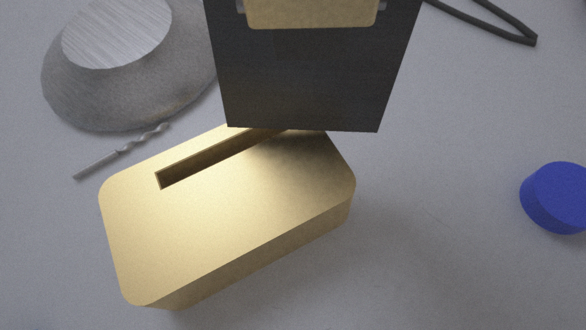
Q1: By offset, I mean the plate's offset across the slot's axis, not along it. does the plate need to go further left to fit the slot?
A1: yes
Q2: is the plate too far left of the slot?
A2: no
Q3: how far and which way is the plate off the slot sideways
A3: 30 mm right
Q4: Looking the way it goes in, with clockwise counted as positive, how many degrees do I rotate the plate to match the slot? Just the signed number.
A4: -29
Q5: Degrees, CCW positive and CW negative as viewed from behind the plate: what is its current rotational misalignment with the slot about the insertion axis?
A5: -29°
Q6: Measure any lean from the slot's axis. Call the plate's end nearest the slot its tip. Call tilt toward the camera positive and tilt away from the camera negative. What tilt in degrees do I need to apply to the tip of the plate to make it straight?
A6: -8°
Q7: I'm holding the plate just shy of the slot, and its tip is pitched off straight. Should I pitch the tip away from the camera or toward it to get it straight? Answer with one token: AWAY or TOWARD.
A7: AWAY
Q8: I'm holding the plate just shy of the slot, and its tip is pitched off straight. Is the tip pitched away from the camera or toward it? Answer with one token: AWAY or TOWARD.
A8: TOWARD
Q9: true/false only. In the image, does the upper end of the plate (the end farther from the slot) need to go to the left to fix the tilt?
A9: true
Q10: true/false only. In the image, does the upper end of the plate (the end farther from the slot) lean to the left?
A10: false
